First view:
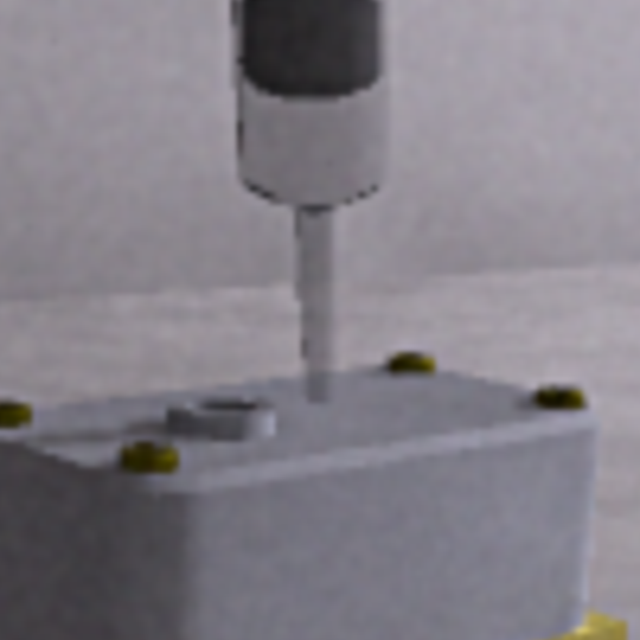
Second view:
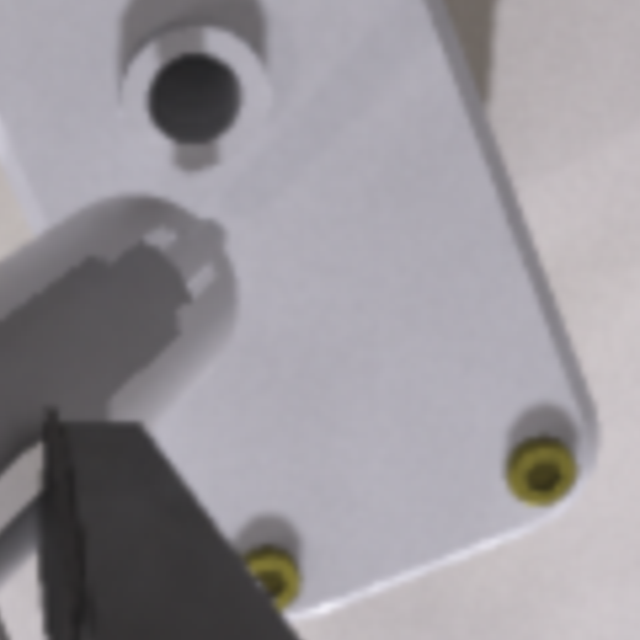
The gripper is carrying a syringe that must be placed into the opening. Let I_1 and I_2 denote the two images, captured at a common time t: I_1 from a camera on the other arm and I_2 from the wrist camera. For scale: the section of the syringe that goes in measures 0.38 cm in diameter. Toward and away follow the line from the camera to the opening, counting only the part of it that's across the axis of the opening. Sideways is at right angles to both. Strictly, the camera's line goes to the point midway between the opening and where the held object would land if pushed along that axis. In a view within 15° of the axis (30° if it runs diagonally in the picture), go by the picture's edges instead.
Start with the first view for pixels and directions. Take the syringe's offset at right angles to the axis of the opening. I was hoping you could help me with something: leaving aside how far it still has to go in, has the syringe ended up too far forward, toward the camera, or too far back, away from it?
back
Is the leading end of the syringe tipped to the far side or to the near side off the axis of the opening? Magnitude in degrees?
20 degrees to the far side
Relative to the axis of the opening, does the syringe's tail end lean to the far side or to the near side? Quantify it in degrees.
20 degrees to the near side
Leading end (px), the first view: (319, 394)
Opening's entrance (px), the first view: (221, 406)
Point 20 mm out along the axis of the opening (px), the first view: (225, 188)
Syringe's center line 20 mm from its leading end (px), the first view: (314, 201)
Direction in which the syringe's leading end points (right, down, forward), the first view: [-0.01, 0.77, 0.63]
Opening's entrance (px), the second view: (194, 99)
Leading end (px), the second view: (206, 239)
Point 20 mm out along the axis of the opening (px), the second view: (226, 189)
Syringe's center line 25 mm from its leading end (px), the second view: (127, 304)
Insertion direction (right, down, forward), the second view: [0.02, -0.43, 0.90]
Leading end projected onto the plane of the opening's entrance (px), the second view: (205, 236)
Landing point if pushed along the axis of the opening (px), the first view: (319, 401)
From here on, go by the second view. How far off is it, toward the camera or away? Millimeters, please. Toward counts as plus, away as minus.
-9.9 mm
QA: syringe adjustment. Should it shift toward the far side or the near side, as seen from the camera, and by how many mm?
Near side, 9.9 mm
